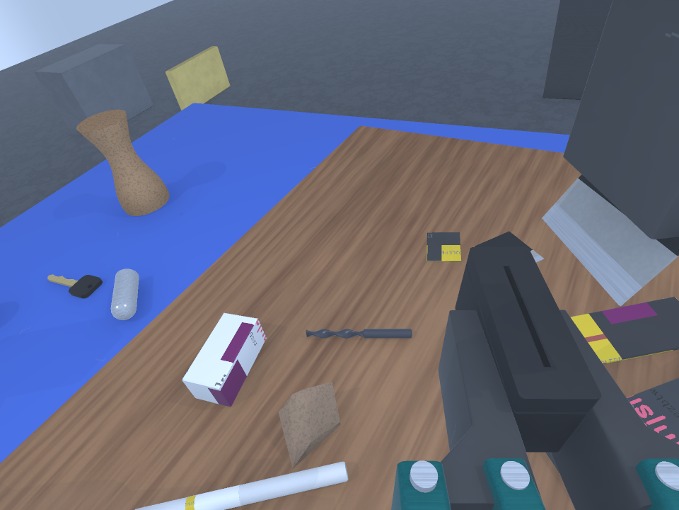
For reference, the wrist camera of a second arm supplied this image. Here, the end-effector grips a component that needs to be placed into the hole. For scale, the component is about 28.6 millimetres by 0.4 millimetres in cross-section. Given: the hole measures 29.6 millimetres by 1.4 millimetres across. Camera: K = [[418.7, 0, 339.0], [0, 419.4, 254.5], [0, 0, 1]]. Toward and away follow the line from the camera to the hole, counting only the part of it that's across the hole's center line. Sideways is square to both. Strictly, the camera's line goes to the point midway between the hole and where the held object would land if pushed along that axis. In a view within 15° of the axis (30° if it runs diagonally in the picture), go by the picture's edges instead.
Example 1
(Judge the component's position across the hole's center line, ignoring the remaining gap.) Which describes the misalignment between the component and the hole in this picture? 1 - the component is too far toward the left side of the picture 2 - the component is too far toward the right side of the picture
2
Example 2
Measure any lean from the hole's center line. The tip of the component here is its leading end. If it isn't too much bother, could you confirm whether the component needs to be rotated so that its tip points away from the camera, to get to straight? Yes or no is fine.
Yes
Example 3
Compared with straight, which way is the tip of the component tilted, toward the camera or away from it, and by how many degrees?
Toward the camera, 25.3°
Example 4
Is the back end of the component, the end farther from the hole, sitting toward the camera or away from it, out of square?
Away from it
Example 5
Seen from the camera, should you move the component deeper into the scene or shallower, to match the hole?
Deeper
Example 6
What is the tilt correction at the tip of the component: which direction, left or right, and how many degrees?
Right, 18.6°
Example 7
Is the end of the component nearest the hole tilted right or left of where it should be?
left
